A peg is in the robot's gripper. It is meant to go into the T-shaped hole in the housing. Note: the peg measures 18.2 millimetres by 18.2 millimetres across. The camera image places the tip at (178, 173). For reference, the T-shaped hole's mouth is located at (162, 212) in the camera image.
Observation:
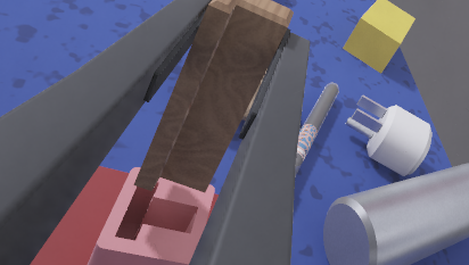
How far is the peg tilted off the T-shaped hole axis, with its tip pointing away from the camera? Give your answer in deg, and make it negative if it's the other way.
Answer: -2

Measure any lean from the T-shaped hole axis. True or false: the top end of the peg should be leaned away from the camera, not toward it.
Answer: False

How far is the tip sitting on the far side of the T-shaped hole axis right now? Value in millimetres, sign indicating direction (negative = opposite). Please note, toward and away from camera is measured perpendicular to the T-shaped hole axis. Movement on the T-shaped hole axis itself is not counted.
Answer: 5.8

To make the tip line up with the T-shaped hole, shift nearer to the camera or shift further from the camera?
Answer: Nearer

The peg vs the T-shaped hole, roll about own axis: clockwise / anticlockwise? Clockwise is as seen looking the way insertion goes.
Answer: Clockwise
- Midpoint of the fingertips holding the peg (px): (248, 23)
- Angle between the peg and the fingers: 92 deg
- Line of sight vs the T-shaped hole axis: 35 deg

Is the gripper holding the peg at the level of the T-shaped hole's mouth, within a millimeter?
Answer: No
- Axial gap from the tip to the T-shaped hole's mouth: 10.1 mm
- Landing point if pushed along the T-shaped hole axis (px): (168, 195)
